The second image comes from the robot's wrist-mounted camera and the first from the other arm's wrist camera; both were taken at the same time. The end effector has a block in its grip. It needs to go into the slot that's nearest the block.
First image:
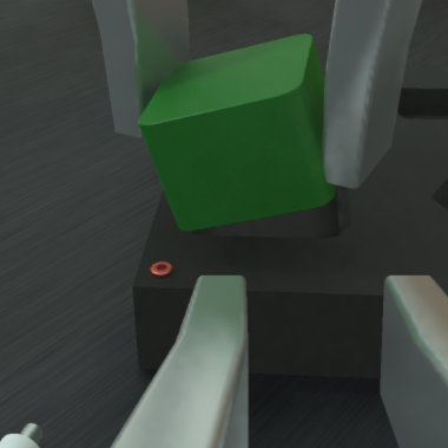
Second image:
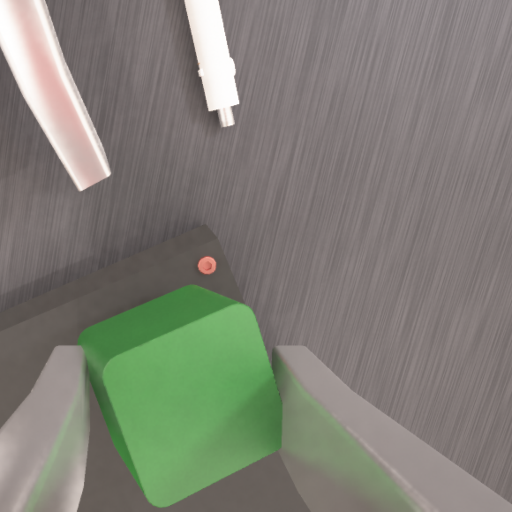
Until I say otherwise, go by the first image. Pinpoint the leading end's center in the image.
(262,179)
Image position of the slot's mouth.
(265,193)
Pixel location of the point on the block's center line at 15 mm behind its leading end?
(243,121)
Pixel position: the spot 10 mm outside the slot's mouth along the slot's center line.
(266,158)
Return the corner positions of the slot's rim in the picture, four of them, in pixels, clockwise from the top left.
(200,158), (337,161), (344,234), (182,229)
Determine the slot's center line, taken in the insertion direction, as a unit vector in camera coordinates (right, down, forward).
[0.01, 0.90, 0.43]
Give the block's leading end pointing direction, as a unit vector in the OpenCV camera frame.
[0.30, 0.87, 0.39]
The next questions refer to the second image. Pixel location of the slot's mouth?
(186,410)
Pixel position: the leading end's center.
(160,369)
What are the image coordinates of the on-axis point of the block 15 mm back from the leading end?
(182,388)
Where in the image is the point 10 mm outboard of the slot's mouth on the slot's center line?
(190,428)
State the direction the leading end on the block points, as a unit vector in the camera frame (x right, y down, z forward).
[-0.27, -0.10, 0.96]
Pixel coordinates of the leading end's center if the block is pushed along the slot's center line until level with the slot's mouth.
(156,346)
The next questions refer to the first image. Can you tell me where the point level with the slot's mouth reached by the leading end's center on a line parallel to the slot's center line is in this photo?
(262,236)
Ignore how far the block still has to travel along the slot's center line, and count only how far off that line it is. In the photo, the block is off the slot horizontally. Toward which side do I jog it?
The right side
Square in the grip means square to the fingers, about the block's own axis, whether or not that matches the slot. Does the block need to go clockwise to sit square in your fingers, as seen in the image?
Yes
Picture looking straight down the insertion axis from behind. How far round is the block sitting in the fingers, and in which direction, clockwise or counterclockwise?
20° counterclockwise
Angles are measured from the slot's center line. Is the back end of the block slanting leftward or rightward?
It slants leftward.
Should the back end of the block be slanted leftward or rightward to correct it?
It should be slanted rightward.
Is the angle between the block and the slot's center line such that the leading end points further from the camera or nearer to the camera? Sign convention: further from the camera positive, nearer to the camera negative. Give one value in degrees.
-1
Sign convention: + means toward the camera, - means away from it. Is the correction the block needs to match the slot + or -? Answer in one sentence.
The correction is -.
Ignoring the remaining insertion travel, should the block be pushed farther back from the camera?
Yes.
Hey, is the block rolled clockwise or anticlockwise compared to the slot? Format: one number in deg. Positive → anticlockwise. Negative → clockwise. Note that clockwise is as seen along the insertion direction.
-5
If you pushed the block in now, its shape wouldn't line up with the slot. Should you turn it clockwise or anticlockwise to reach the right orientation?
Turn it anticlockwise.
